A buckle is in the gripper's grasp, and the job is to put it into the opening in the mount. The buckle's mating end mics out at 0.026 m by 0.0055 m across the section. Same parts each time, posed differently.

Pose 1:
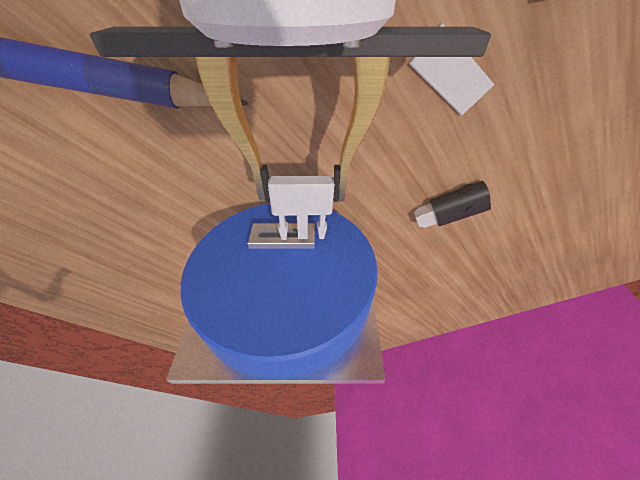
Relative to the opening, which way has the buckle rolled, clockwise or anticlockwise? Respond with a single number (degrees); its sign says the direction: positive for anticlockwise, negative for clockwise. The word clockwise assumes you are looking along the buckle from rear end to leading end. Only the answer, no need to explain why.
3
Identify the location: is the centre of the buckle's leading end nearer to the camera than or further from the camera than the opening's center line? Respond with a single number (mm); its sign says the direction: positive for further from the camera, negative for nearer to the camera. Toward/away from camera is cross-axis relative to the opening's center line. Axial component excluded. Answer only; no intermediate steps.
-6.1
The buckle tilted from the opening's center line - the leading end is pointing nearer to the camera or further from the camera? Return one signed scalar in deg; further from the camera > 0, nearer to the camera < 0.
0
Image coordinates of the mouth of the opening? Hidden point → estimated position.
x=282, y=232
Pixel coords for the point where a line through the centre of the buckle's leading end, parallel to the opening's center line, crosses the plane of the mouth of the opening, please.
x=303, y=238
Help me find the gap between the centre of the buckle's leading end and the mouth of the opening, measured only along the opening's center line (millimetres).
1.9

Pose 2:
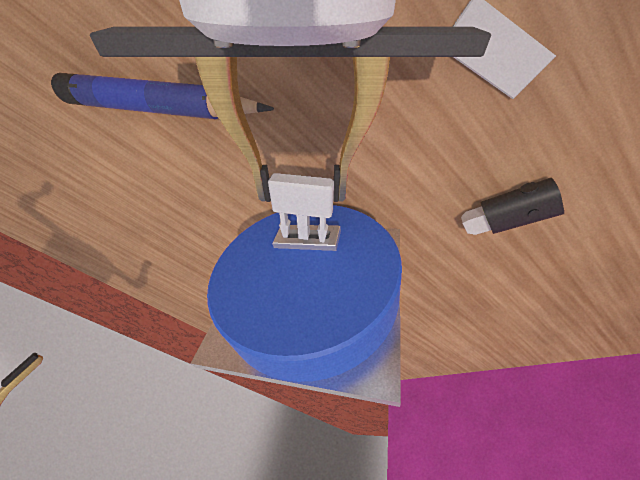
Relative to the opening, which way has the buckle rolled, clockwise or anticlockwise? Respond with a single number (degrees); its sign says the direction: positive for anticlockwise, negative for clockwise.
2
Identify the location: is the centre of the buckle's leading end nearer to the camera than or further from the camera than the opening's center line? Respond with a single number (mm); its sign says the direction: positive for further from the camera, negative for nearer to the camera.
-3.8
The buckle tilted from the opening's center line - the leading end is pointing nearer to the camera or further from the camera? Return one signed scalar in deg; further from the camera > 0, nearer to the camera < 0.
4
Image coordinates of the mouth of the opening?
x=306, y=234
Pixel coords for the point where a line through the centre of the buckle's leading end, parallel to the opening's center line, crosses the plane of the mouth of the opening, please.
x=305, y=239
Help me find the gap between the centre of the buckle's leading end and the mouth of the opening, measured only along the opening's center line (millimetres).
2.1
